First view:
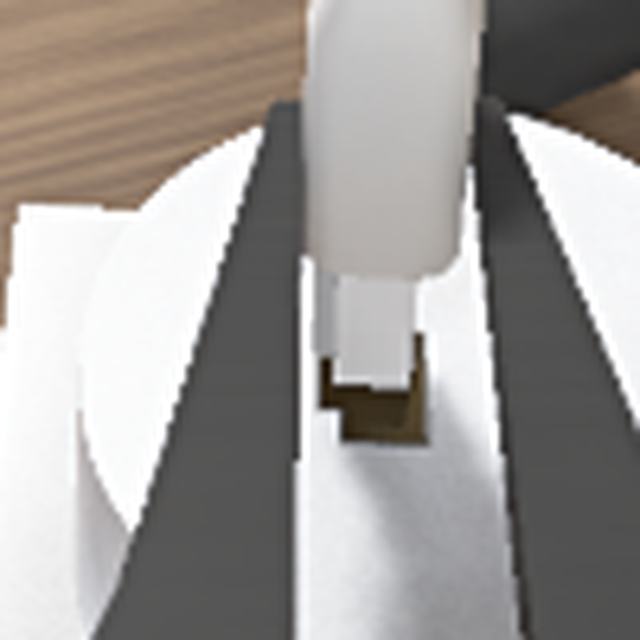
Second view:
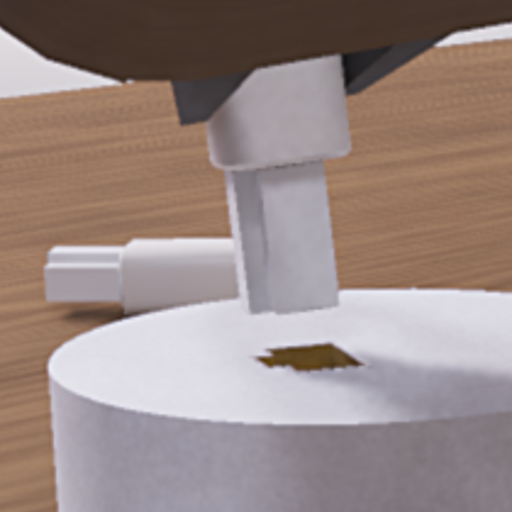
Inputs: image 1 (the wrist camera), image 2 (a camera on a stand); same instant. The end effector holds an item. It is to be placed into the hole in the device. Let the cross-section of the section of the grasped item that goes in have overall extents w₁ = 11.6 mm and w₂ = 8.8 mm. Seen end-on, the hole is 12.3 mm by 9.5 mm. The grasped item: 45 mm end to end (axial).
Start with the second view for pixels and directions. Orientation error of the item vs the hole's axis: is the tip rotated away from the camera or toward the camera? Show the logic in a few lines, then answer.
Tip at [297, 305]
20 mm back along its center line: [274, 111]
If it were straight, that would be at [290, 111]
The difference has a component of 1.5 px away from the camera
At about 1.11 px/mm, that's 1.5 / 1.11 = 1.4 mm
Its tail end leans asin(1.4 / 20) = 4° that way, so its tip points toward the camera
Answer: toward

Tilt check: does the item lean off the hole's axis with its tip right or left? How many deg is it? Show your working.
Tip at [297, 305]
20 mm back along its center line: [274, 111]
If it were straight, that would be at [290, 111]
The difference has a component of 16.5 px left
At about 9.83 px/mm, that's 16.5 / 9.83 = 1.7 mm
Its tail end leans asin(1.7 / 20) = 5° that way, so its tip points right
Answer: 5° right

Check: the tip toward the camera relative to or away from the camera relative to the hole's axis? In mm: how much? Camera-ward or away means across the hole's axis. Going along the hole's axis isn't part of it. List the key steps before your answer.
The second view: tip at [297, 305], hole at [314, 357]
The first view: tip at [375, 337], hole at [384, 385]
Let g be the gap along the axis, d the offset away from the second view's camera, and s the offset to the right in the second view
s ≈ -1.6 mm
In the second view it looks 5.4 mm out along the axis: 0.98 g + 0.22 d = 5.4
In the first view it looks 4.0 mm out along the axis: 0.6 g + 0.8 d - 0.09 s = 4.0
Solving: g = 5.3 mm, d = 0.8 mm
Answer: 0.8 mm away

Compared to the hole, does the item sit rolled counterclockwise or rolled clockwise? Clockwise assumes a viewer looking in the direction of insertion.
clockwise
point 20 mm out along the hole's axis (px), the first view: [410, 242]
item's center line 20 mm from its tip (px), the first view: [385, 172]
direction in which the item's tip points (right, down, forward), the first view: [-0.04, 0.77, 0.64]
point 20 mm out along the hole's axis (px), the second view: [308, 165]
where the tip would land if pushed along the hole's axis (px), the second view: [299, 356]
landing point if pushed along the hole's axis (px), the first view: [369, 374]
